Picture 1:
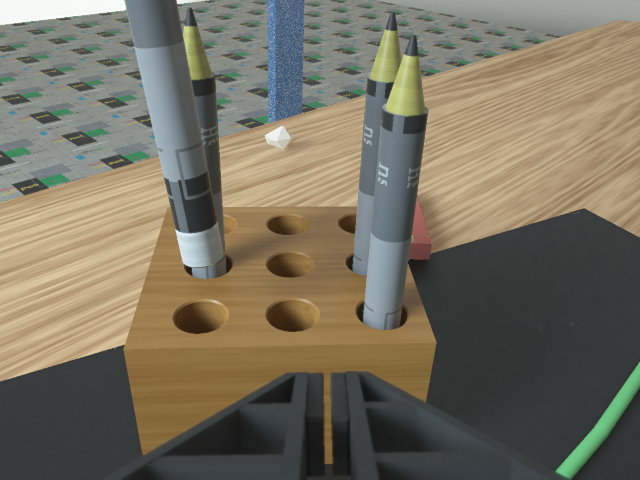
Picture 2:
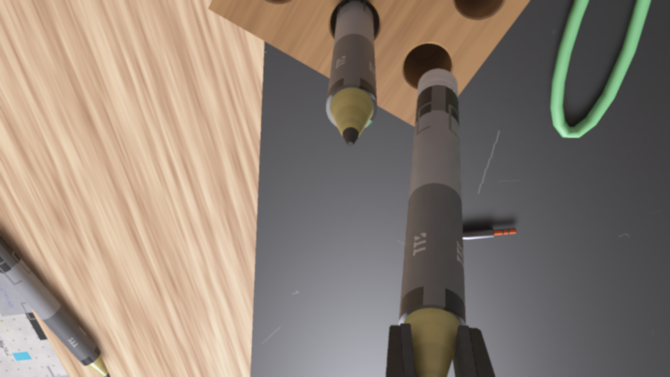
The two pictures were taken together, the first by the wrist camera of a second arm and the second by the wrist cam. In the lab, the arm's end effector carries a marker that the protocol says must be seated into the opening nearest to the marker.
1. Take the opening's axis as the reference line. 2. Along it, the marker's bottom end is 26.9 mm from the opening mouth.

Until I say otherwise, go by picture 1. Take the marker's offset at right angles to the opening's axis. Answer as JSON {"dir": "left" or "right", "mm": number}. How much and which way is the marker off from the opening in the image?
{"dir": "right", "mm": 2.7}

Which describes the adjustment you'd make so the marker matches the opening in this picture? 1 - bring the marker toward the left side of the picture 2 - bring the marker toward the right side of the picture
1

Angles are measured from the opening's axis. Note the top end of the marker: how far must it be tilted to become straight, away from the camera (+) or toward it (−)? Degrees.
-4°

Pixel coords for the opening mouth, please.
(200, 315)

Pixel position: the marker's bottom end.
(203, 258)

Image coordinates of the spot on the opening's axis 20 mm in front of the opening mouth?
(197, 274)

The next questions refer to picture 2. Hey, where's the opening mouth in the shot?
(427, 67)

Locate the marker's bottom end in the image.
(437, 85)

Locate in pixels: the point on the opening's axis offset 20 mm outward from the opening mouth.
(432, 84)

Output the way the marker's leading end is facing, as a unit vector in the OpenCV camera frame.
[0.14, -0.57, 0.81]

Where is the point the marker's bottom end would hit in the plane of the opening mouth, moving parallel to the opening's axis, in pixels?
(431, 61)

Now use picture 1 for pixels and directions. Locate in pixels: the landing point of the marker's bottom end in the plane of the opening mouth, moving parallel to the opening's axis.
(207, 315)
